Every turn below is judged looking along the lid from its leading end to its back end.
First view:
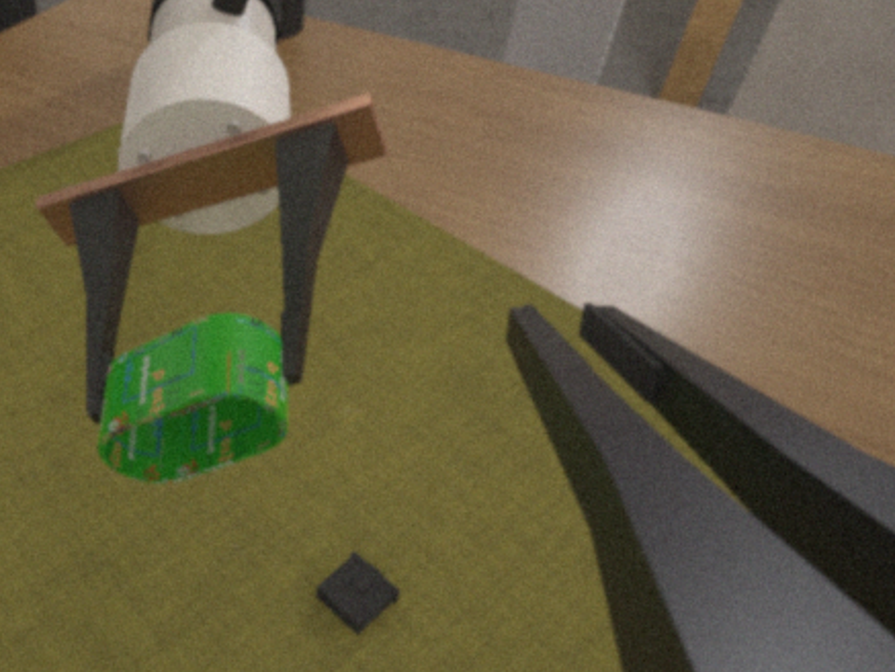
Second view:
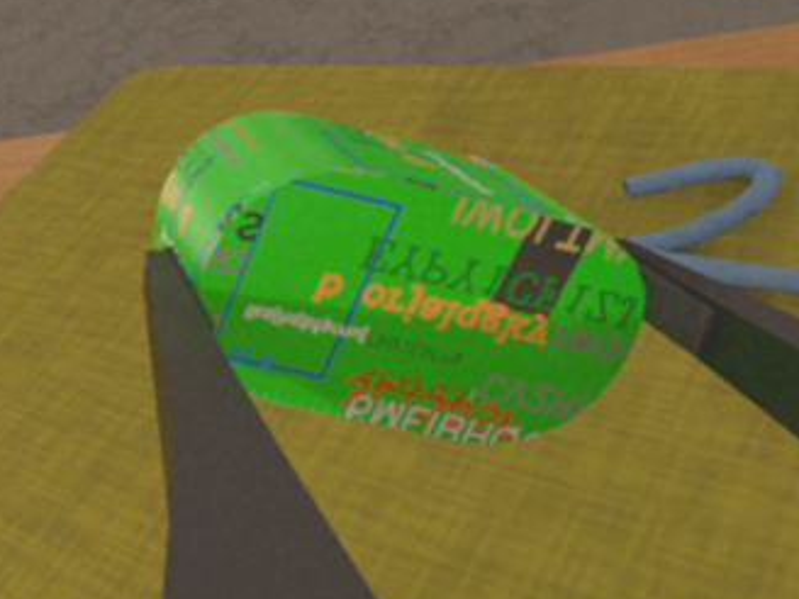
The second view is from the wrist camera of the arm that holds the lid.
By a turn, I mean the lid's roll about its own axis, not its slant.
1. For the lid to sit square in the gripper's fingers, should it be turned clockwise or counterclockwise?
clockwise

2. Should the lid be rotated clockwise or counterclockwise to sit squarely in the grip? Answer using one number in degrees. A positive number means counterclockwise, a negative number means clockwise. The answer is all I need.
-15

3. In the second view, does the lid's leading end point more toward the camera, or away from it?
away
